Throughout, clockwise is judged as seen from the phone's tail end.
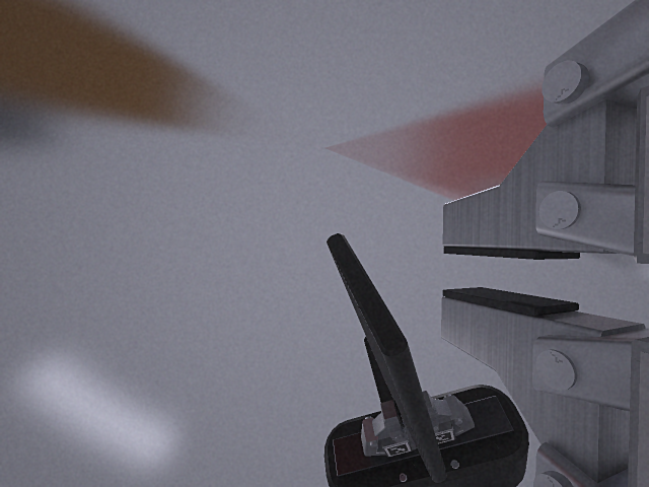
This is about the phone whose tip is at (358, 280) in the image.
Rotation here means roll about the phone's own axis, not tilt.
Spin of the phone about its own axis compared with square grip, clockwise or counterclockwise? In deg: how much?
10.1° clockwise
